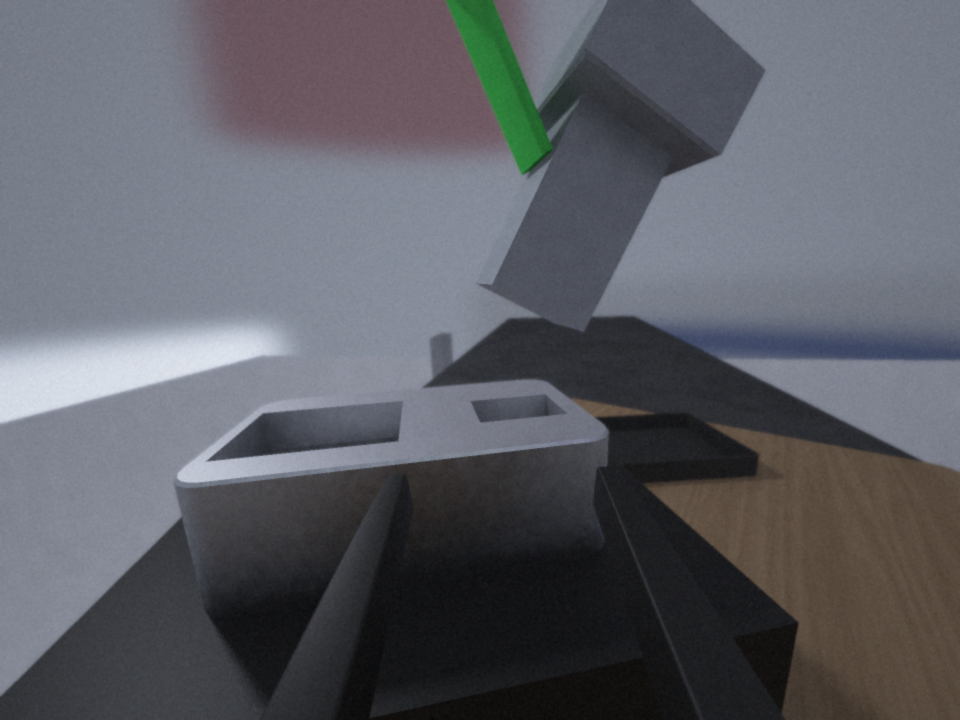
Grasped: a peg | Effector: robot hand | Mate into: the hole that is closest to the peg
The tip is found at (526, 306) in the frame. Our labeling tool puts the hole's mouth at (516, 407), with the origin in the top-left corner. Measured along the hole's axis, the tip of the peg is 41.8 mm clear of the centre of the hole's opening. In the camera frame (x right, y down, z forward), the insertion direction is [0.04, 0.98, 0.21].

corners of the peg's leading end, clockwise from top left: (476, 283), (492, 284), (583, 331), (553, 322)
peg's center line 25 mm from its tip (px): (560, 237)
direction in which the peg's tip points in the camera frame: [-0.43, 0.90, 0.11]
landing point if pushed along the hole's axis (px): (527, 422)
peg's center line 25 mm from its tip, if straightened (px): (526, 227)
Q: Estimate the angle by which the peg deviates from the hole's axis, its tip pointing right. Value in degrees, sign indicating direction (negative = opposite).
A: -26.9
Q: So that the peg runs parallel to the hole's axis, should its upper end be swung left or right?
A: left
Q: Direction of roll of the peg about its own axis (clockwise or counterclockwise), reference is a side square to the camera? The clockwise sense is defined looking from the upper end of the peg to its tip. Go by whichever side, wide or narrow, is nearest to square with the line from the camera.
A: counterclockwise
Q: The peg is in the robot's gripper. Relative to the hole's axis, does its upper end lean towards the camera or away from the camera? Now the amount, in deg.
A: 8.8 degrees away
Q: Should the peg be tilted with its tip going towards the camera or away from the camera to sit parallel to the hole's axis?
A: away
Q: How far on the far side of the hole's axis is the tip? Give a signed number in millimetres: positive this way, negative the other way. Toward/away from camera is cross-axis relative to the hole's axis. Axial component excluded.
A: -16.4
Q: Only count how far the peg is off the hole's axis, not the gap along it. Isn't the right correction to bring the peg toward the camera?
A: No
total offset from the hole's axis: 17.0 mm
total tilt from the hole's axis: 28.2 degrees
